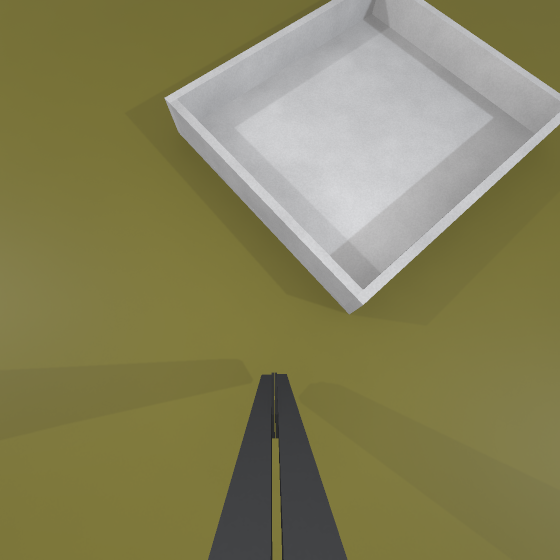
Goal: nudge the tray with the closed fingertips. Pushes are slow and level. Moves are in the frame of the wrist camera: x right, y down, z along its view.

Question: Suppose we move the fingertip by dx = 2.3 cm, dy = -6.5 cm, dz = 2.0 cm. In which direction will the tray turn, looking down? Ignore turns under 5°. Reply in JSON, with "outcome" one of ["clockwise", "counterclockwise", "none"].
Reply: {"outcome": "none"}

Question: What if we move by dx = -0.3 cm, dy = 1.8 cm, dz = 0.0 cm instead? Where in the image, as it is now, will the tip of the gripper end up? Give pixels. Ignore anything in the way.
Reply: (265, 431)

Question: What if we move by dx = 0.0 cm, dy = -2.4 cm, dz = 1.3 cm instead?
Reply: (274, 312)
